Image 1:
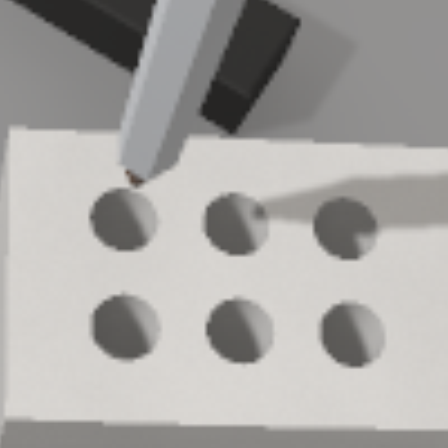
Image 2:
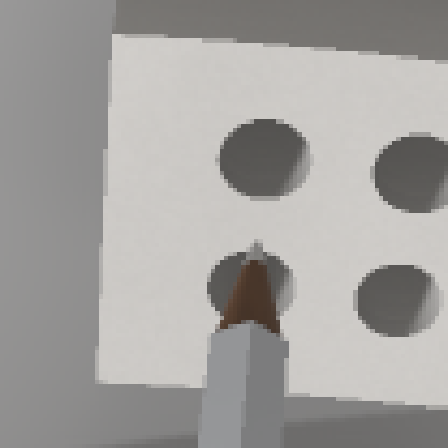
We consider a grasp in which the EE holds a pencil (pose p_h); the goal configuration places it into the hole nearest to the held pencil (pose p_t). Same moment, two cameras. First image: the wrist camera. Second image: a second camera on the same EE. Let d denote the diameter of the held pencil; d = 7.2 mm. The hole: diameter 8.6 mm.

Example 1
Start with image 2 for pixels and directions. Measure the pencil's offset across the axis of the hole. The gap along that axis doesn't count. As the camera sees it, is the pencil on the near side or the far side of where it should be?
the far side

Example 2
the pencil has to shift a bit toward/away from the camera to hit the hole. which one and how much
toward, 2 mm

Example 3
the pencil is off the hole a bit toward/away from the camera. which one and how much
away, 2 mm

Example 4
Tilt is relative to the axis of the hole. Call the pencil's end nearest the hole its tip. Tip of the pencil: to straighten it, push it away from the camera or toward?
Away

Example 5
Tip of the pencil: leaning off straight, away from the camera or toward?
Toward

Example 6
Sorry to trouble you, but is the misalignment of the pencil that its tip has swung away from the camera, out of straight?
No

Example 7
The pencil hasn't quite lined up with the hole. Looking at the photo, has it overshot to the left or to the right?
It has overshot to the left.

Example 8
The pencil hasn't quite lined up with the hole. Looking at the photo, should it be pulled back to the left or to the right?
It should be pulled back to the right.

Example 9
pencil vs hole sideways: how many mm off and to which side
1 mm, left

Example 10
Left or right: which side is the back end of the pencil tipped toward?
Left

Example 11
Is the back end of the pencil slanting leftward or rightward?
It slants leftward.
